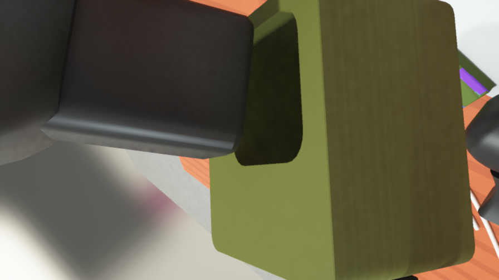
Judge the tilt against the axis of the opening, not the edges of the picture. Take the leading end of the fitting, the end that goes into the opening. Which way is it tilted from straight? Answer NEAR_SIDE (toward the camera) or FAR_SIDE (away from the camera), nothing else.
NEAR_SIDE

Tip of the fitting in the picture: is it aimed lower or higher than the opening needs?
lower

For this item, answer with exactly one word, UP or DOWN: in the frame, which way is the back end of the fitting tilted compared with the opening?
UP

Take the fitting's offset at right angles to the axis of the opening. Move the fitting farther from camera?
No

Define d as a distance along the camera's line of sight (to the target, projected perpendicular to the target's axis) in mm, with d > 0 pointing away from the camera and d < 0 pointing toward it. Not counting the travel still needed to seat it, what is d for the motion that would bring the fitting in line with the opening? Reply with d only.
-5.3
